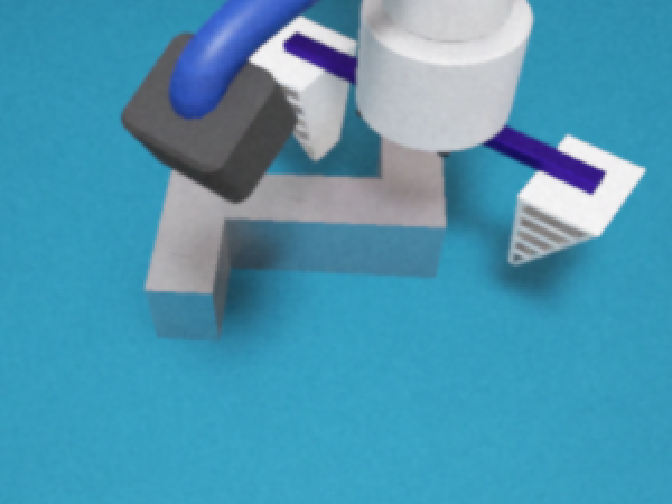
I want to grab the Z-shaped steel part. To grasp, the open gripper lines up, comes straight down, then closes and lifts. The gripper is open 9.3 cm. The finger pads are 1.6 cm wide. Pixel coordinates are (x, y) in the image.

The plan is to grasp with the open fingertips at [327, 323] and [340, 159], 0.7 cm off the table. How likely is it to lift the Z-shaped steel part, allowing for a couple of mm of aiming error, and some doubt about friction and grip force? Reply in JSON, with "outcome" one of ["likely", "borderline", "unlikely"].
{"outcome": "likely"}
